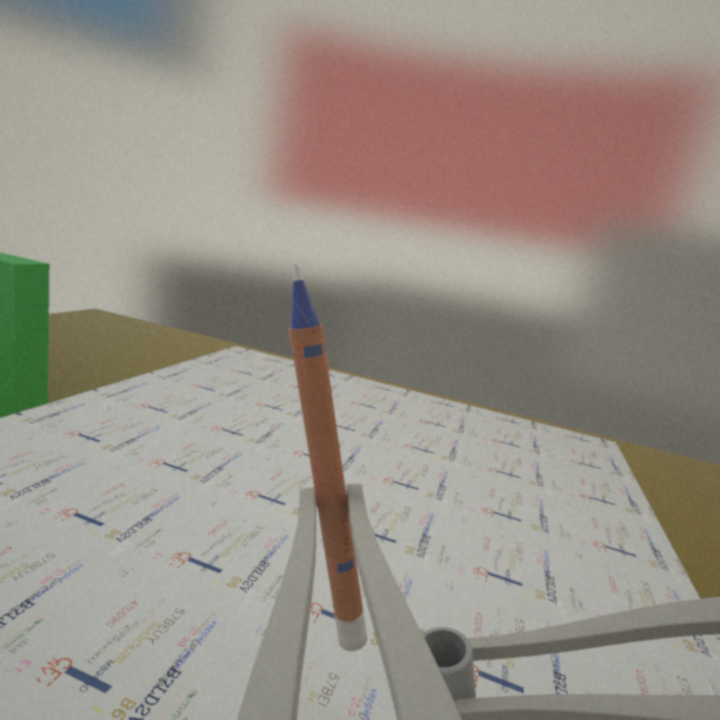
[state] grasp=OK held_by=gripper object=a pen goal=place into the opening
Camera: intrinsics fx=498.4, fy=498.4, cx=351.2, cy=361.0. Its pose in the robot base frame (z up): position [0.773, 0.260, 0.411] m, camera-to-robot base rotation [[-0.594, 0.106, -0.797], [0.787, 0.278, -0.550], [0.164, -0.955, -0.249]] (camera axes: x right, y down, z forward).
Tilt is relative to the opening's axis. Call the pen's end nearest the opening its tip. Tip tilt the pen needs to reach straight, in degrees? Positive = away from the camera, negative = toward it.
+2°
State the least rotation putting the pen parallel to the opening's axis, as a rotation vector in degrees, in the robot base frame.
[-1, 2, 1]
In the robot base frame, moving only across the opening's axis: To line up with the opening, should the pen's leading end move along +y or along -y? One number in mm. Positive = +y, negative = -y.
23.5
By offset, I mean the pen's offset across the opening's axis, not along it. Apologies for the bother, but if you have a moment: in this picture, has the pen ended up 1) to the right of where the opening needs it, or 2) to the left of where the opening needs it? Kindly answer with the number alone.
2
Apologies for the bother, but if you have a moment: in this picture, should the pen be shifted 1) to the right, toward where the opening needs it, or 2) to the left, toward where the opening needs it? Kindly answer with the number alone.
1
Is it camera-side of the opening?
No.
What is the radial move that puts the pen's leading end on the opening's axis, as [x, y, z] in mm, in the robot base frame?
[-11.3, 23.5, 7.7]
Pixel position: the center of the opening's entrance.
(443, 647)
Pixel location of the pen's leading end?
(353, 642)
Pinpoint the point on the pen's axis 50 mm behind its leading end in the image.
(331, 496)
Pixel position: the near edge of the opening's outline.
(447, 667)
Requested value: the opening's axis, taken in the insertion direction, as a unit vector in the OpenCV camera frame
[0.13, 0.96, 0.26]
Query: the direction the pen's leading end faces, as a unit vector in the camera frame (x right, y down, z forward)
[0.13, 0.96, 0.23]
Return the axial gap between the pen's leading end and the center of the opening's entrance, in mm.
0.4 mm
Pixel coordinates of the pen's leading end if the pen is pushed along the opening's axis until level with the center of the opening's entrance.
(353, 643)
